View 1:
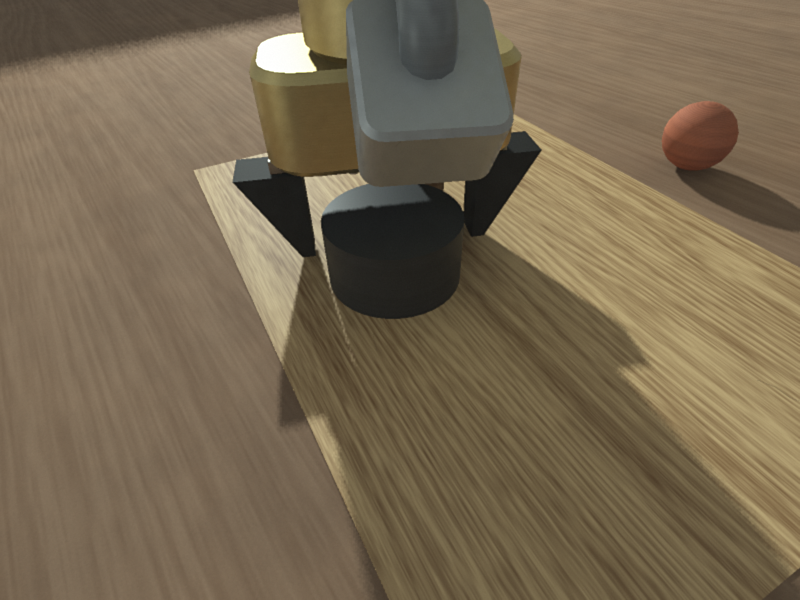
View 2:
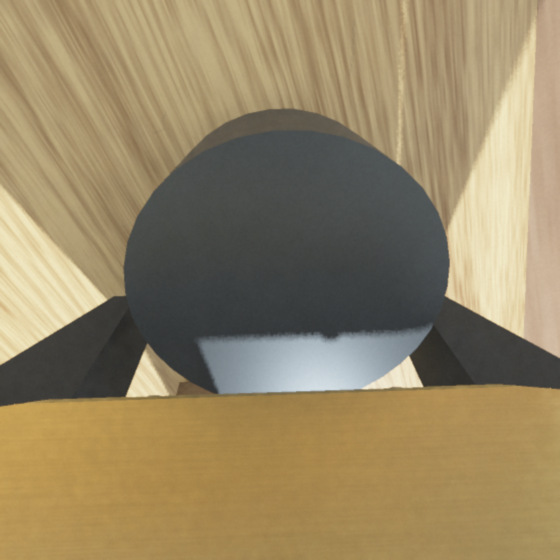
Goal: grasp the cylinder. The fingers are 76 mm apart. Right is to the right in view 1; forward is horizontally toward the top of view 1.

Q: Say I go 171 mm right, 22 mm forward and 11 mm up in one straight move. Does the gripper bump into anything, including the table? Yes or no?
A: Yes
